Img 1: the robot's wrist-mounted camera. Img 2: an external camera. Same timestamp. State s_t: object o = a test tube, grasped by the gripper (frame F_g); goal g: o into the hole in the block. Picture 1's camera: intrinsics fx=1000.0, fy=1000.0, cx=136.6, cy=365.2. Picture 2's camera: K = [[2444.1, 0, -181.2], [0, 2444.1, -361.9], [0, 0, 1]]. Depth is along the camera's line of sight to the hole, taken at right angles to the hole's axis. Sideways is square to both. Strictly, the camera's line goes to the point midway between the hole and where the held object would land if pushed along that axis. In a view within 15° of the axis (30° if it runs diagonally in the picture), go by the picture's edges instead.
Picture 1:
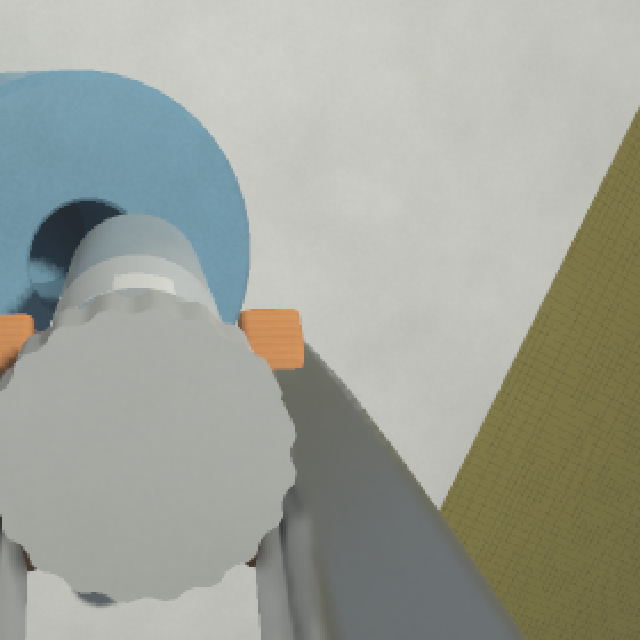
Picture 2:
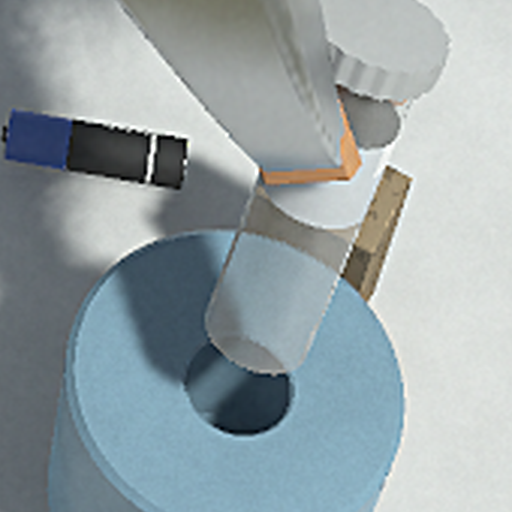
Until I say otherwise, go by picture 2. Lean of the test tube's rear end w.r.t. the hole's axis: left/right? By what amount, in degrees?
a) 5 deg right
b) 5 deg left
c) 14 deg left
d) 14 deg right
a
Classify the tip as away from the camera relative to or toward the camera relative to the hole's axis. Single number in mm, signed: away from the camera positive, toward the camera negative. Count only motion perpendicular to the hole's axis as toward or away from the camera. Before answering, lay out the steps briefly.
Picture 2: tip at (255, 336), hole at (238, 384)
Picture 1: tip at (135, 278), hole at (87, 260)
Let g be the gap along the axis, d the offset away from picture 2's camera, and s the offset to the right in picture 2
s ≈ 0.7 mm
In picture 2 it looks 11.2 mm out along the axis: 0.46 g + 0.89 d = 11.2
In picture 1 it looks 9.2 mm out along the axis: 0.34 g - 0.67 d - 0.66 s = 9.2
Solving: g = 26.4 mm, d = -1.0 mm
Answer: -1.0
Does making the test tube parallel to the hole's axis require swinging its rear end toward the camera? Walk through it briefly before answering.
If it were straight, the test tube would be seen about 28° from end-on
It's seen about 48° from end-on
Its rear end leans 48 - 28 = 20° away from the camera, so its tip points toward the camera
Answer: Yes
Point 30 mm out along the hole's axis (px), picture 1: (137, 287)
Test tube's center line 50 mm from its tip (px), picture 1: (136, 347)
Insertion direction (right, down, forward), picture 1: [-0.35, -0.25, 0.90]
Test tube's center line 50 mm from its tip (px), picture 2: (319, 173)
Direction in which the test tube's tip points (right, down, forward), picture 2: [-0.19, 0.85, 0.50]
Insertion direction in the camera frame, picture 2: [0.00, 0.68, 0.73]
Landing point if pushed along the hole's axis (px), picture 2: (240, 389)
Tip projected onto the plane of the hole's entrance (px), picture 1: (91, 256)
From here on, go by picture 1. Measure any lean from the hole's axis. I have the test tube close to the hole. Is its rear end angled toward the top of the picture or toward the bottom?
Bottom
